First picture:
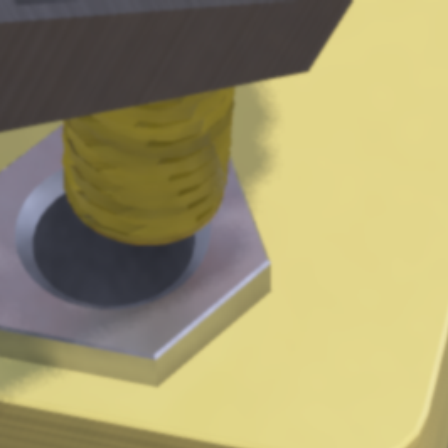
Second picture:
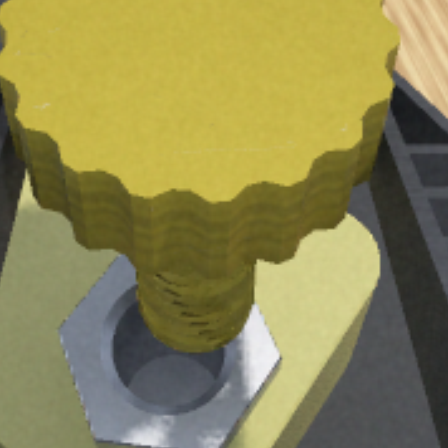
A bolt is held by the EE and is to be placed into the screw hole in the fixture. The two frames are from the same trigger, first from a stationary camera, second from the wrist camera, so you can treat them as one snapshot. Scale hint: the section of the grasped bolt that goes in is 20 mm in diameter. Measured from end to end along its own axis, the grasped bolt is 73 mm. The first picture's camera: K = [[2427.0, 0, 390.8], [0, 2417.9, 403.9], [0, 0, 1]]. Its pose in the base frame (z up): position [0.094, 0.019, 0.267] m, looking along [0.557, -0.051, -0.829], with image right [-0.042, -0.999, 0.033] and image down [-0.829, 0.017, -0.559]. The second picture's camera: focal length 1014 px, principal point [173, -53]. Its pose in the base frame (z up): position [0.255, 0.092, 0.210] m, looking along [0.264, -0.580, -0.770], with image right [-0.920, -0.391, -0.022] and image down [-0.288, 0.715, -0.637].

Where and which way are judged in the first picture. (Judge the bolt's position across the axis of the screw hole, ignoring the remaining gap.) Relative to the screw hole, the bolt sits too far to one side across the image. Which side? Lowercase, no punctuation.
right
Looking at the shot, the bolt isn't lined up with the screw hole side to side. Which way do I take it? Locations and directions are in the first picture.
Left
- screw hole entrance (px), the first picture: [112, 231]
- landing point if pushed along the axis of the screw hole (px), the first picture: [150, 252]
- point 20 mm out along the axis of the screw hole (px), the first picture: [102, 127]
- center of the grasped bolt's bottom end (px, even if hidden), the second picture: [195, 298]
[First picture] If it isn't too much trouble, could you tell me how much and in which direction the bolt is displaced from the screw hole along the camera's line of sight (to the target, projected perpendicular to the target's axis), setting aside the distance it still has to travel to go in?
3.8 mm toward the camera
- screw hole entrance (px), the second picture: [168, 342]
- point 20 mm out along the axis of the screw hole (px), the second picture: [165, 301]
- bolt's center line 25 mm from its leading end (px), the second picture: [195, 225]
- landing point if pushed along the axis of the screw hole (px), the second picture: [195, 325]
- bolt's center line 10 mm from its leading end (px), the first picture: [147, 131]
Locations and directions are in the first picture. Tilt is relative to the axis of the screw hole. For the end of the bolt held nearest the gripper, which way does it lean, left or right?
right
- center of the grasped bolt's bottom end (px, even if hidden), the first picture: [144, 186]
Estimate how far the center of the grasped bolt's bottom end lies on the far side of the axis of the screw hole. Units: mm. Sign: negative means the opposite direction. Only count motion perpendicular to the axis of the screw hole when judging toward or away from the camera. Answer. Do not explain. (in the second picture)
2.8
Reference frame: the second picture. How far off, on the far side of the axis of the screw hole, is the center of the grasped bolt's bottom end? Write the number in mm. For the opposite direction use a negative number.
2.8
